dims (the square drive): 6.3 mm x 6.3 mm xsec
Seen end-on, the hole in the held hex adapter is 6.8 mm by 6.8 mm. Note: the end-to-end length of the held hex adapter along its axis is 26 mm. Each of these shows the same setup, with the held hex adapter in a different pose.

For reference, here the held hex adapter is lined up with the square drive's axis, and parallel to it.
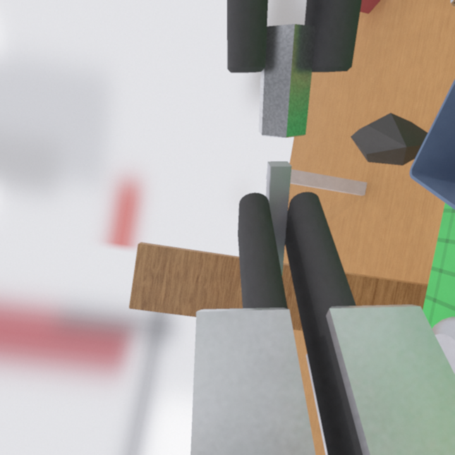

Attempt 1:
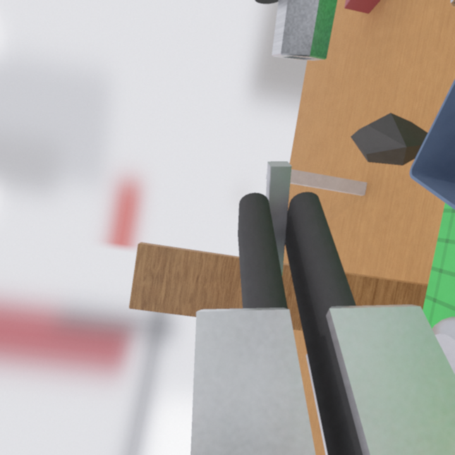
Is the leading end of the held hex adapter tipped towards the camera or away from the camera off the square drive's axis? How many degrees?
1° towards
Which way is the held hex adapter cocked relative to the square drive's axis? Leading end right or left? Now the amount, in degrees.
5° left

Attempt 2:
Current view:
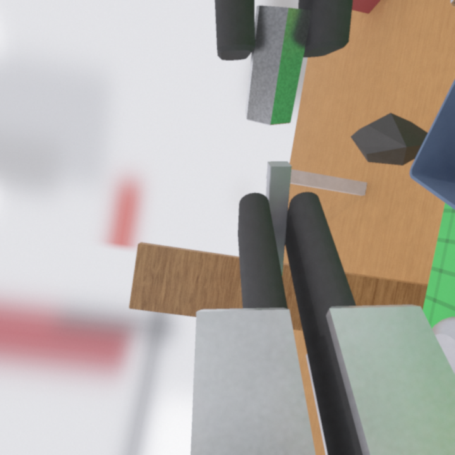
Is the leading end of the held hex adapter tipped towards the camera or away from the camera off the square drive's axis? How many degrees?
8° away
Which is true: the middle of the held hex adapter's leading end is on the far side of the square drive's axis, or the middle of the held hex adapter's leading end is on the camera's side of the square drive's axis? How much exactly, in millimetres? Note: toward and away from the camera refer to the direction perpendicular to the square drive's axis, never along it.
0 mm
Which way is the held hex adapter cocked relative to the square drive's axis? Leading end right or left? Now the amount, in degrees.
6° left

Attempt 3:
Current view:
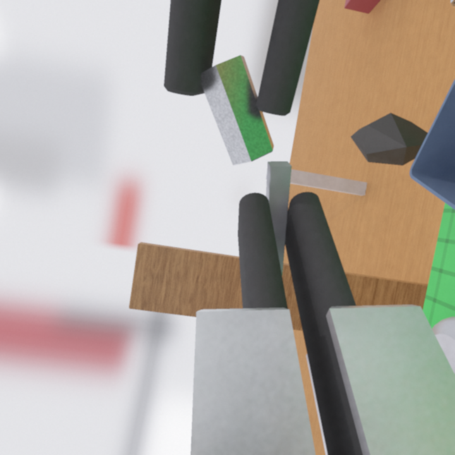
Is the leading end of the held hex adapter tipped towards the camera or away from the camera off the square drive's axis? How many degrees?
1° towards
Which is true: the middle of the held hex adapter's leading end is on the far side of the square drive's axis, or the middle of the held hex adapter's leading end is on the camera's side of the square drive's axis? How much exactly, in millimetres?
1 mm to the camera's side
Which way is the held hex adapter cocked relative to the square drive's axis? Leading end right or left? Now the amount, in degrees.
22° right

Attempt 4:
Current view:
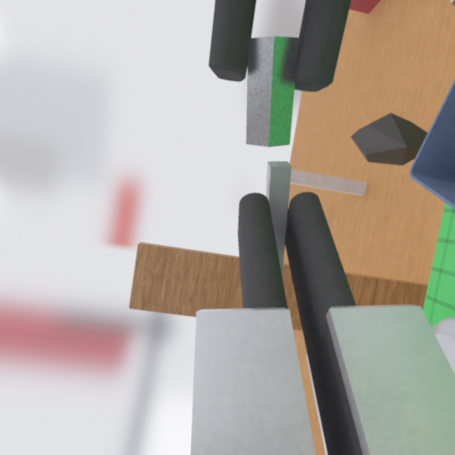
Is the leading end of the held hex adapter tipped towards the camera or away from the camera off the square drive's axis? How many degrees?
0°
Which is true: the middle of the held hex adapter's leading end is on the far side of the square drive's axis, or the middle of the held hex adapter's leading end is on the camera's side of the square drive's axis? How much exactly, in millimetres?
1 mm to the camera's side
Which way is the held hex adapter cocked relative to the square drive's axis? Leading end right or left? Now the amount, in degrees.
0°

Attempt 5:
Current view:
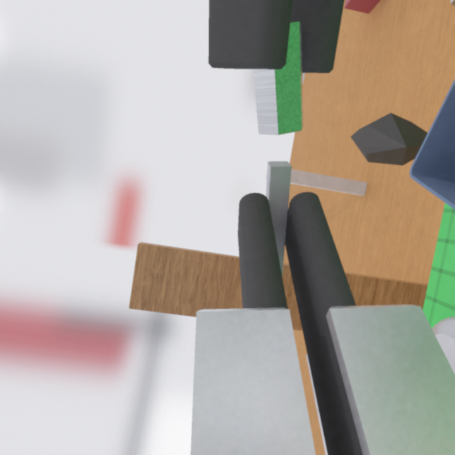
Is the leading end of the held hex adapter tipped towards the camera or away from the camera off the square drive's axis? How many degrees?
2° away
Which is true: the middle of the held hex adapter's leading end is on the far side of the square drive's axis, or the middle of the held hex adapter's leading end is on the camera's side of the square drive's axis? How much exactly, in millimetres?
2 mm to the far side
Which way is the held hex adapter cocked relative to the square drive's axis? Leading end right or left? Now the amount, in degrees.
7° right

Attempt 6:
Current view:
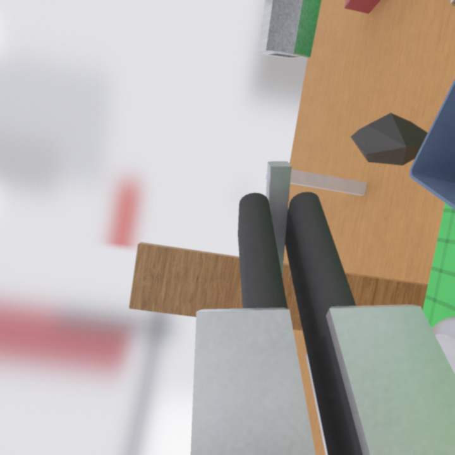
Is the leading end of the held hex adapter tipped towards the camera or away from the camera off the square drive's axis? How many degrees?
1° towards
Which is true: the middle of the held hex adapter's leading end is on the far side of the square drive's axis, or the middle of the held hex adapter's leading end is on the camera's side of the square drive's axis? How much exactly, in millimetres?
2 mm to the far side
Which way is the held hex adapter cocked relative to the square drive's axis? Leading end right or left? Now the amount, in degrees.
6° left

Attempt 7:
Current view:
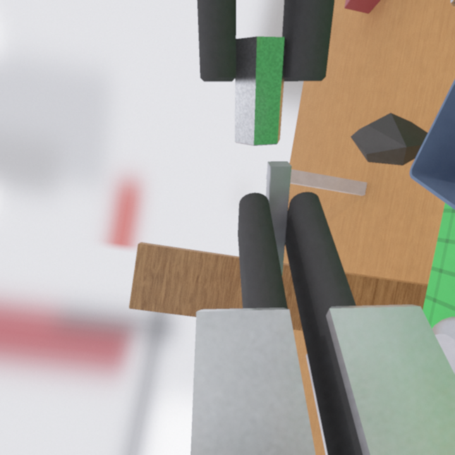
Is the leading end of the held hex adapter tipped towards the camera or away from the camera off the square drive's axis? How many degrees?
0°
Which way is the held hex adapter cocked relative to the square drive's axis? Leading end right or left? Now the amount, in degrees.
0°
